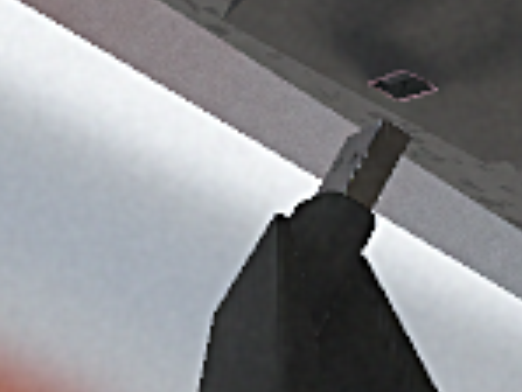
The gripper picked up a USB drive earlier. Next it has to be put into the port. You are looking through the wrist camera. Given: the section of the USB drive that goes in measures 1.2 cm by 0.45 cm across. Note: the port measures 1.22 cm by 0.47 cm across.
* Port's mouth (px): (401, 86)
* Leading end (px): (379, 136)
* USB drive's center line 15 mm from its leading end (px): (326, 230)
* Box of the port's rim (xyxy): [370, 70, 436, 99]
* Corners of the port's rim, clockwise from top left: (370, 84), (405, 70), (436, 87), (398, 99)
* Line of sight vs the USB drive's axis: 67°
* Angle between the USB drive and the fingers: 57°
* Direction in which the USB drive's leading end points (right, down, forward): [0.50, -0.82, 0.27]
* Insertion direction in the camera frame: [0.43, -0.89, 0.14]
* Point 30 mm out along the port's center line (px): (308, 288)
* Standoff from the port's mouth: 7.6 mm
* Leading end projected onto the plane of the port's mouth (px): (402, 86)
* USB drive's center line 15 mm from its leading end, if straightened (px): (332, 237)
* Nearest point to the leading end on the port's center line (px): (379, 136)
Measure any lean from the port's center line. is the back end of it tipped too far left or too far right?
left
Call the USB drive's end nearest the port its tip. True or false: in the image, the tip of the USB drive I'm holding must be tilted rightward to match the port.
False
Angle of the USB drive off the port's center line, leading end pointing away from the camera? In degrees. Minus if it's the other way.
+9
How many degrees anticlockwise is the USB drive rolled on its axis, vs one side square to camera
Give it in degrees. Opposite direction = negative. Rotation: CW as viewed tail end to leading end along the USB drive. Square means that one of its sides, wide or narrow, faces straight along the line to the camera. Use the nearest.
-16
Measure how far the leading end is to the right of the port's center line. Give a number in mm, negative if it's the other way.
0.0
